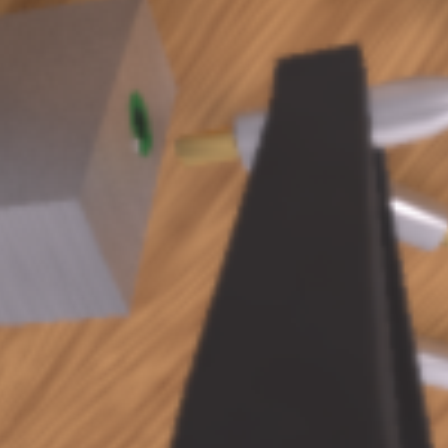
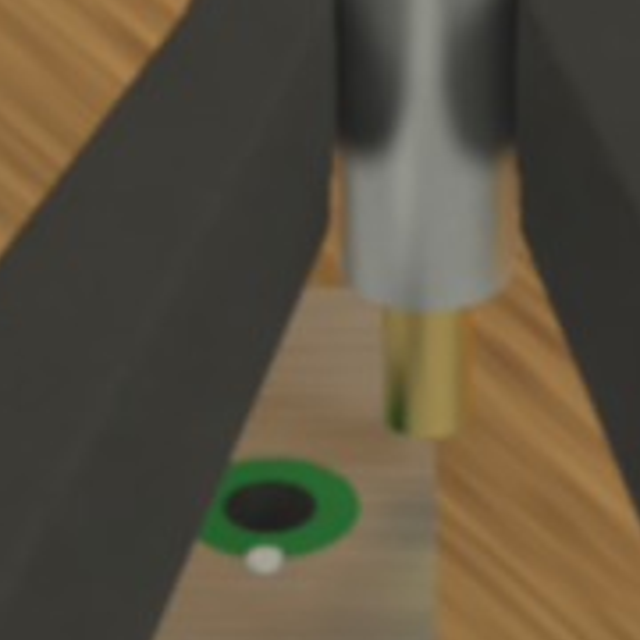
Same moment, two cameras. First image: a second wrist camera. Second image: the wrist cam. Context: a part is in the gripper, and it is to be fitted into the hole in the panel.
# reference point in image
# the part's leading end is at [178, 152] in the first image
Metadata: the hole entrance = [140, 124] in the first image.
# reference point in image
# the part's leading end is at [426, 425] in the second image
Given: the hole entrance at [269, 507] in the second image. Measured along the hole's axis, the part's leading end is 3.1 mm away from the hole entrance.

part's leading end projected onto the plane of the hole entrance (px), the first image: [160, 155]
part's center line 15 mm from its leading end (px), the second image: [426, 207]
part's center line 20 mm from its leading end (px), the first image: [297, 131]
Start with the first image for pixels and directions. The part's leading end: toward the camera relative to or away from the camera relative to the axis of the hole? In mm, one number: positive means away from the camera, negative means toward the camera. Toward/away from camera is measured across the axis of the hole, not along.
+8.7
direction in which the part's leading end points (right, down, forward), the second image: [0.01, 0.92, 0.38]
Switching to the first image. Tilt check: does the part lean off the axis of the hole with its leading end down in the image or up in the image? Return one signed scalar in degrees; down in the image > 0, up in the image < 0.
+1
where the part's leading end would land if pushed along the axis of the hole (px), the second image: [426, 468]
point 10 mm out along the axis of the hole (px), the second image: [267, 363]
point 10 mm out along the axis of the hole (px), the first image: [200, 114]
